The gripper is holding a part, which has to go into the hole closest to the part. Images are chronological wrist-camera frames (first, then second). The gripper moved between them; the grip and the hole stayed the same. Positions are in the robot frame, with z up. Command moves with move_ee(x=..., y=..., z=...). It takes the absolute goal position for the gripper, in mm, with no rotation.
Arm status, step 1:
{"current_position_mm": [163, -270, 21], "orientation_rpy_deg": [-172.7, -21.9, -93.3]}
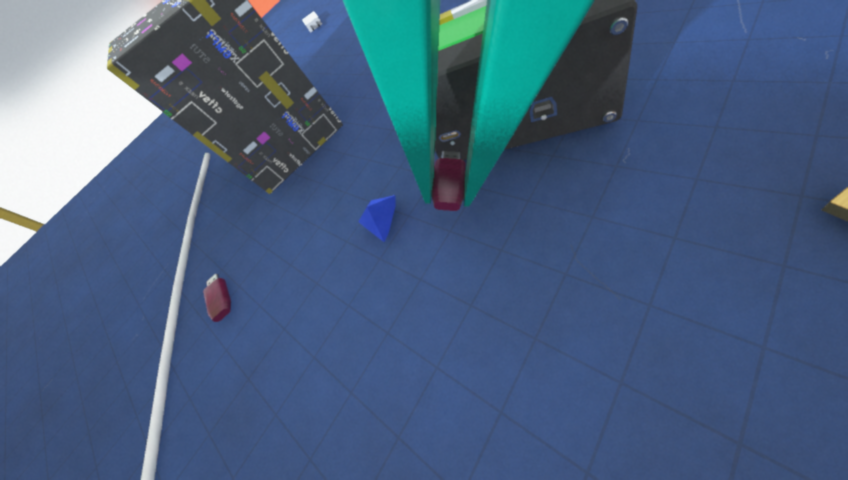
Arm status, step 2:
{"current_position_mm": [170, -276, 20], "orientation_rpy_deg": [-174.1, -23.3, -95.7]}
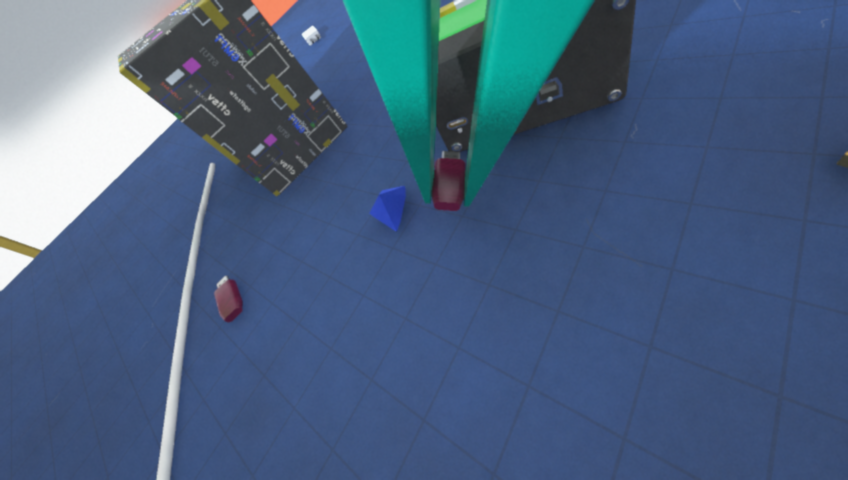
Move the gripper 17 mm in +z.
move_ee(x=170, y=-276, z=37)
